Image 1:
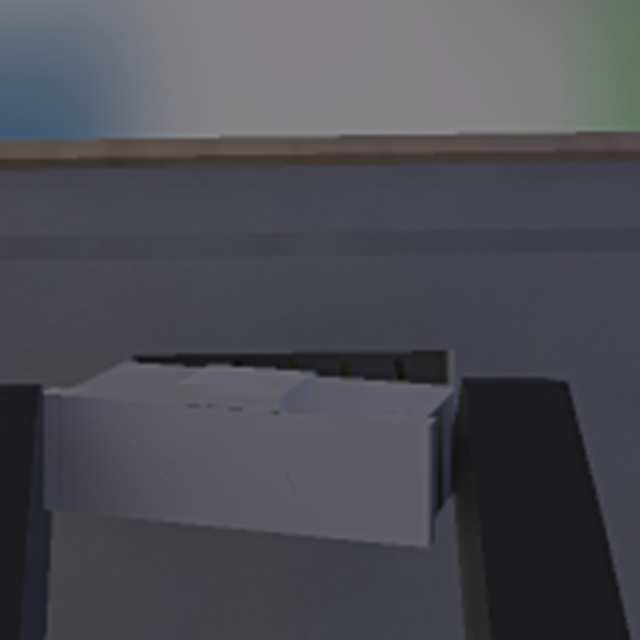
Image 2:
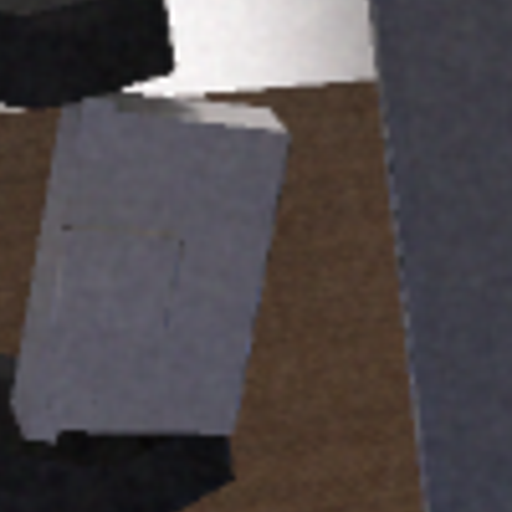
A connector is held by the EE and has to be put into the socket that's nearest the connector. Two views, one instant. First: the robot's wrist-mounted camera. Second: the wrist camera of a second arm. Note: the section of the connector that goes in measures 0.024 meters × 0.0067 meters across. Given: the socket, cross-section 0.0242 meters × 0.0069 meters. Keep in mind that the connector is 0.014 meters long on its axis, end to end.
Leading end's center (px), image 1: (286, 422)
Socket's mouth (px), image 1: (293, 396)
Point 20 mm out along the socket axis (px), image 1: (302, 530)
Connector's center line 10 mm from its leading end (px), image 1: (246, 453)
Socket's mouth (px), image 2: (399, 252)
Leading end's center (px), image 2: (253, 271)
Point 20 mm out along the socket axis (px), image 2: (122, 282)
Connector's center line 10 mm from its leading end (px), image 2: (110, 260)
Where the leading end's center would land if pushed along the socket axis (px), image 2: (400, 255)
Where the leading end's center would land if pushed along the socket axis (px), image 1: (283, 359)
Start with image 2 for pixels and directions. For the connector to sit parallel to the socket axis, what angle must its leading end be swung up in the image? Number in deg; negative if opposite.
11.0
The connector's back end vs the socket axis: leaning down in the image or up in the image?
Up
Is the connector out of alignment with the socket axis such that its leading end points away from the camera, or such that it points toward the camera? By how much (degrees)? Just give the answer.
Away, 18.5 degrees
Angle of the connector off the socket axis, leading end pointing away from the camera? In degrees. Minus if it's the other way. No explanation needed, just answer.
18.5
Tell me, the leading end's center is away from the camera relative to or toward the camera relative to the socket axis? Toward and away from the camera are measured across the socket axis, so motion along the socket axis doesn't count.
Toward
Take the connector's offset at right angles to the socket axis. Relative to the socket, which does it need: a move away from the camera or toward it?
away
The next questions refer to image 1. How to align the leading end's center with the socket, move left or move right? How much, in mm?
Right, 0.6 mm
